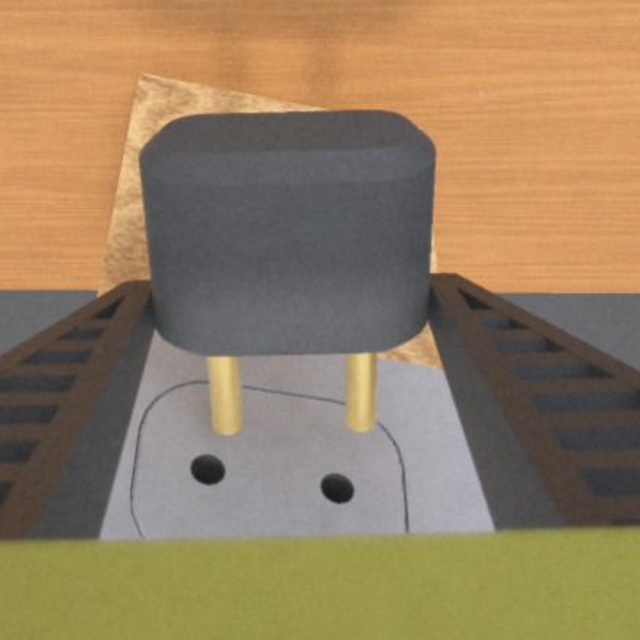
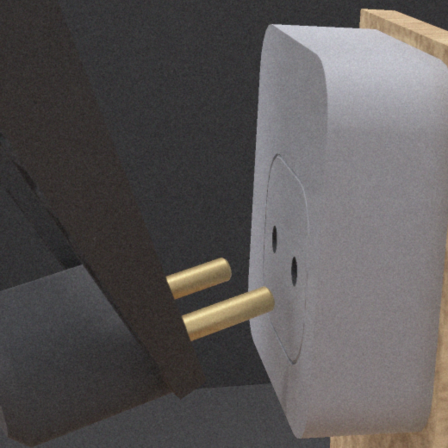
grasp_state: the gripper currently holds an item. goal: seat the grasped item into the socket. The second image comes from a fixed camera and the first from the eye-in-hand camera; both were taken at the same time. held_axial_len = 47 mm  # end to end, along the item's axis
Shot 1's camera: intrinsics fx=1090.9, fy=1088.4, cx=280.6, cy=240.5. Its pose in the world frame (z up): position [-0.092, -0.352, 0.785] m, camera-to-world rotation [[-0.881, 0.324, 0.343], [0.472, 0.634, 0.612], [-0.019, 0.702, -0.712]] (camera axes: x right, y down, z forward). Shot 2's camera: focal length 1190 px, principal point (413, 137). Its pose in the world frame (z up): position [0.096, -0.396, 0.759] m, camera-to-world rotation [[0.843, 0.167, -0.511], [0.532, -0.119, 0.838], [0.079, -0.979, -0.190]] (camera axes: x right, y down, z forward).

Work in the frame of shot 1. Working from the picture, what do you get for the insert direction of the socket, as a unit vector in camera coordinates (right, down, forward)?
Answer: [-0.23, 0.69, 0.69]

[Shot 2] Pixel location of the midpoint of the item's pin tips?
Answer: (248, 282)

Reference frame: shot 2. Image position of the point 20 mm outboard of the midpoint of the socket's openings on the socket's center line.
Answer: (168, 255)

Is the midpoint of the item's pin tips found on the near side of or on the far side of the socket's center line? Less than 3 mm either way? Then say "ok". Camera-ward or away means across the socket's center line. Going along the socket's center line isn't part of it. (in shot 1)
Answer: Far side

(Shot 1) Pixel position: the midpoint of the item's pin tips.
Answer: (293, 426)

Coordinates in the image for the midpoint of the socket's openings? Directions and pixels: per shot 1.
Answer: (273, 479)

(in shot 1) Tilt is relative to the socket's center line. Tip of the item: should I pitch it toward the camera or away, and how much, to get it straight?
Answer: Away, 9°

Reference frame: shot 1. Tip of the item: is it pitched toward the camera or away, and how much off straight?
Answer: Toward, 9°

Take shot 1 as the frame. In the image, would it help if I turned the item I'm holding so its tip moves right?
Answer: No

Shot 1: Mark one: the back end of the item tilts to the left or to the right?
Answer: left

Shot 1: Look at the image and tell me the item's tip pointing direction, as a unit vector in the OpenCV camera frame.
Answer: [0.03, 0.86, 0.51]

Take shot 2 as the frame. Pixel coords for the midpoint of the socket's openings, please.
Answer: (284, 254)

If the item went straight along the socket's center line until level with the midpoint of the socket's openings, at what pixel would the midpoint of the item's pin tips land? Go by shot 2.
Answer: (280, 281)

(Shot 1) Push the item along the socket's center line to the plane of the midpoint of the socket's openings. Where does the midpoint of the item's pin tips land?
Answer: (284, 448)

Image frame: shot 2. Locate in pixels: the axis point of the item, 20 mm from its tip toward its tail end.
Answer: (140, 320)

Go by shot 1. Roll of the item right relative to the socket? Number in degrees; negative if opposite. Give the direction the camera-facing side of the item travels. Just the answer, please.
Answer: 0

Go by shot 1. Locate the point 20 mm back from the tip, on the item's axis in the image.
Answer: (291, 310)

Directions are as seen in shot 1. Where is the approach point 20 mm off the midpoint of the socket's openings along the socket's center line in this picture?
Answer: (307, 396)

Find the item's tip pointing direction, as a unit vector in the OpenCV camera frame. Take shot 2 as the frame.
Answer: [0.85, -0.27, 0.46]

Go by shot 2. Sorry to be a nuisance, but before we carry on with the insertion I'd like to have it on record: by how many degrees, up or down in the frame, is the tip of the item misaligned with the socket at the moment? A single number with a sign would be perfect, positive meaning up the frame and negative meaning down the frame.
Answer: +18°

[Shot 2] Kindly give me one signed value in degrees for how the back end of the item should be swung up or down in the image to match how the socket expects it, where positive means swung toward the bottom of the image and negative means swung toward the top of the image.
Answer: -18°
